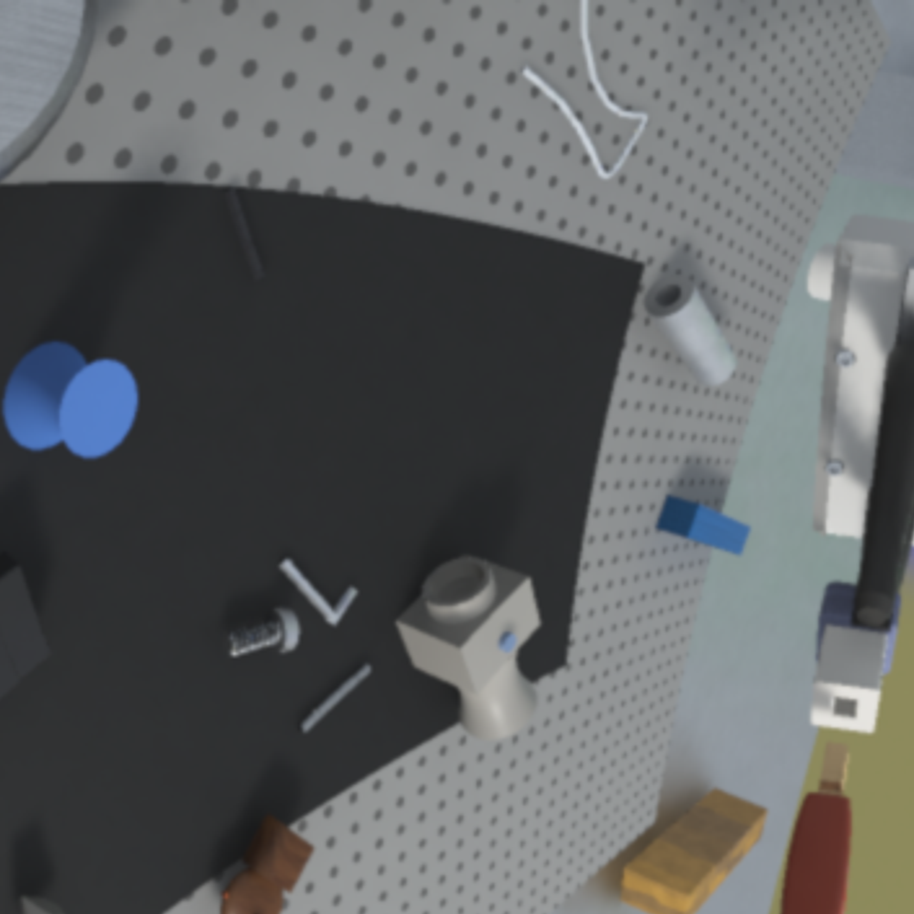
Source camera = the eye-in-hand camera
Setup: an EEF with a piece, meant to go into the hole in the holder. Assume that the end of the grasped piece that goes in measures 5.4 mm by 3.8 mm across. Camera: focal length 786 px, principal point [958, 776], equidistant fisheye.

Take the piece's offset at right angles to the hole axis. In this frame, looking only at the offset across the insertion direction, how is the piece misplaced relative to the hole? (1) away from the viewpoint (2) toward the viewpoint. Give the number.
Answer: 1
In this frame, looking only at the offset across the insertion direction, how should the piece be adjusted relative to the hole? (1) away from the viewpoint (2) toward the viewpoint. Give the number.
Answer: 2
